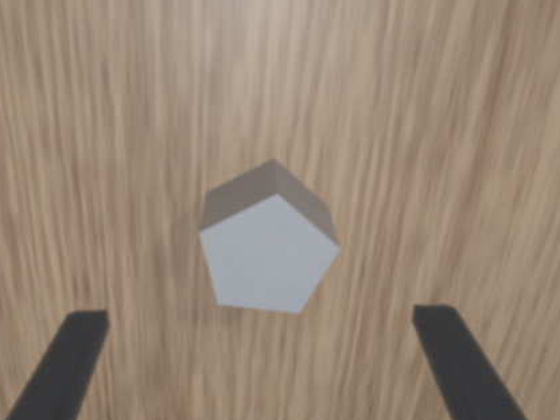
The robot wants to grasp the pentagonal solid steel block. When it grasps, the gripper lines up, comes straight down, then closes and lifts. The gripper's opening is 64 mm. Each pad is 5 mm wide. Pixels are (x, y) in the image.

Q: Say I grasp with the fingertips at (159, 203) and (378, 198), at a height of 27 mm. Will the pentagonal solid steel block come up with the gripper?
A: No.
